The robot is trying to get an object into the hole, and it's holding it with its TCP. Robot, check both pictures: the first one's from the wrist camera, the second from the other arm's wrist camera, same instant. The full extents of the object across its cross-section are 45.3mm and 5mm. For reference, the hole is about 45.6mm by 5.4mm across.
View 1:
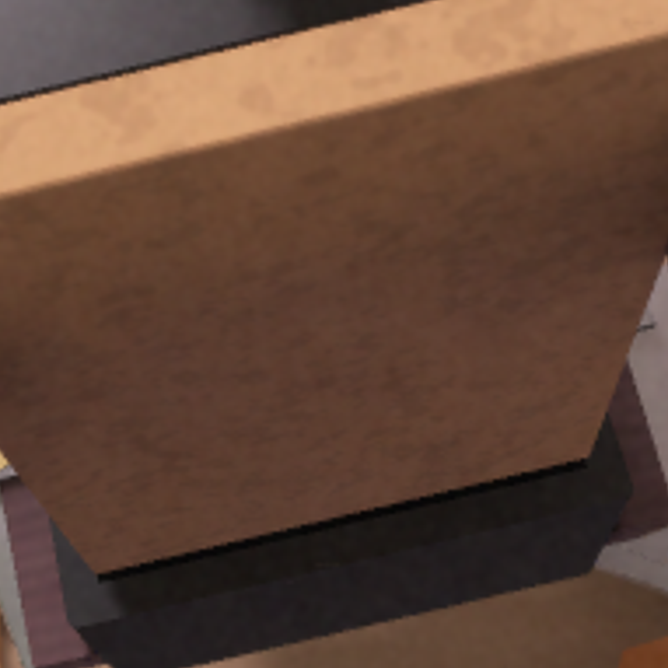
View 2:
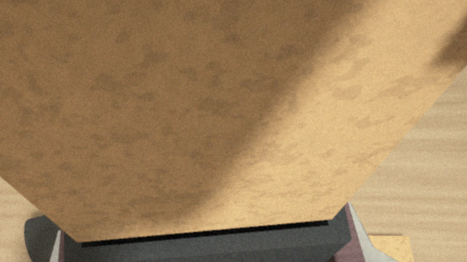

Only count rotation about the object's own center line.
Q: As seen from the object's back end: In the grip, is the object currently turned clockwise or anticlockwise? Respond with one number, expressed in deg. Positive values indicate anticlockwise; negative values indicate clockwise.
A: 8
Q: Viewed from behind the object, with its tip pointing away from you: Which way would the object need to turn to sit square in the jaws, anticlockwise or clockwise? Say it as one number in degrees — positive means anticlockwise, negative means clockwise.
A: -8
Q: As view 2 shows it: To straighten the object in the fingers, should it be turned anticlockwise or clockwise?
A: Clockwise
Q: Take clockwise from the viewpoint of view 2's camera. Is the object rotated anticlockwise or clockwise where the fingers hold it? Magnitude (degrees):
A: Anticlockwise, 8°
